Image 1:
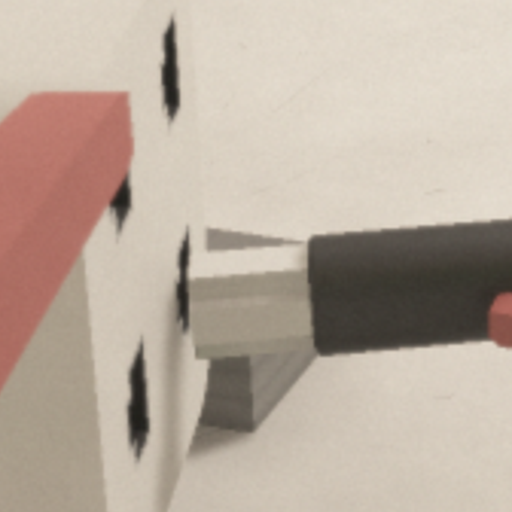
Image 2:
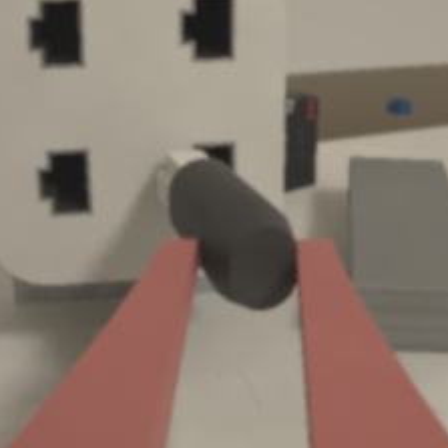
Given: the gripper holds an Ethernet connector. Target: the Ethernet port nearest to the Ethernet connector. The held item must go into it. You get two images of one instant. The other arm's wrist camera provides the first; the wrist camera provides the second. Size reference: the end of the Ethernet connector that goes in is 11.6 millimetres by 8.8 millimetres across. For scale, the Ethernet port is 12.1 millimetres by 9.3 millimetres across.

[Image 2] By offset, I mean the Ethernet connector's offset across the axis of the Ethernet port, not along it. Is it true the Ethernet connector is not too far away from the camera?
Yes

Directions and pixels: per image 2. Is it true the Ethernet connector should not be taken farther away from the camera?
No

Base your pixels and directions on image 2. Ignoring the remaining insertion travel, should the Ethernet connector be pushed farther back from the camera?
Yes.

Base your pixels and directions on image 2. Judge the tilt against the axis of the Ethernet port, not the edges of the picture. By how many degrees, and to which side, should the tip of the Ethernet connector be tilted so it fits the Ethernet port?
8° to the right

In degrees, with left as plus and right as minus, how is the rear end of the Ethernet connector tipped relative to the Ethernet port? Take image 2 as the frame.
-8°

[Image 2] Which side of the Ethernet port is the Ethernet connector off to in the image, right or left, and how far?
Left, 5.9 mm
